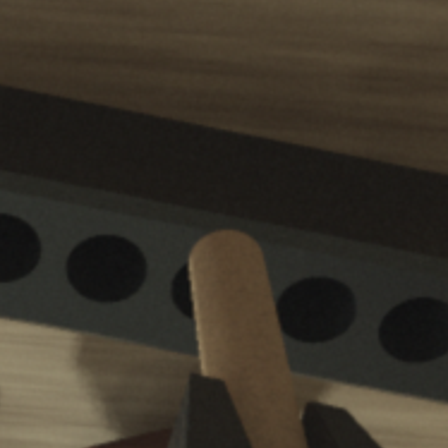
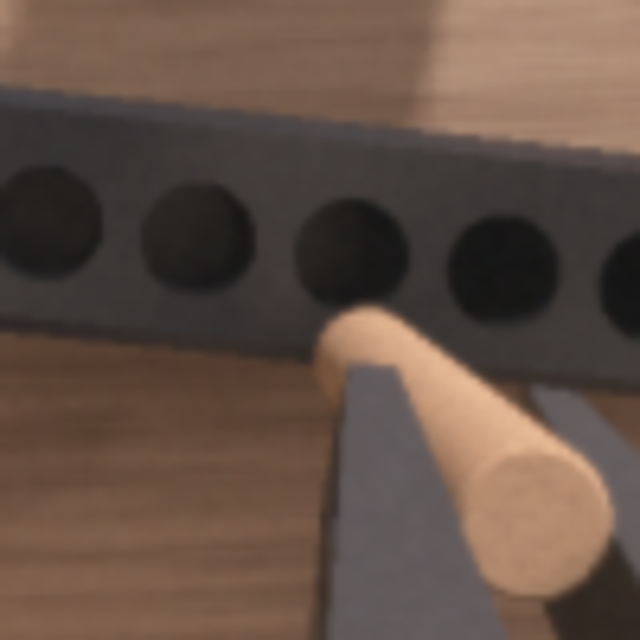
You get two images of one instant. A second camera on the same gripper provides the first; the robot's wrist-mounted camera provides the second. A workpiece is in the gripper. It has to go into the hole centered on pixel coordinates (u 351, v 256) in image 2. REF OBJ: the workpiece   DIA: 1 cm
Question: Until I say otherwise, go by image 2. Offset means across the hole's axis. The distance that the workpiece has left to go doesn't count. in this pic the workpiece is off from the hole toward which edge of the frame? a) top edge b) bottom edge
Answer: b
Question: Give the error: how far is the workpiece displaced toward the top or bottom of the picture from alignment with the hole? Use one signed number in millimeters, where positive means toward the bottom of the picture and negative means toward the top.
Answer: +9.7 mm
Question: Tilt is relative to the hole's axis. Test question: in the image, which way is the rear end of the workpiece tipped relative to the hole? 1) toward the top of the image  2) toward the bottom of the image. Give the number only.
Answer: 2
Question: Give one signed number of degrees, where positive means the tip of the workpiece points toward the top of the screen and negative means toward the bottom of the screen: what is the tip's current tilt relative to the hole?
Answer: 2
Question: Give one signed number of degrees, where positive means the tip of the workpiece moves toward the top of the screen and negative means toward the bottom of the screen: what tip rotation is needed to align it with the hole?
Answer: -2
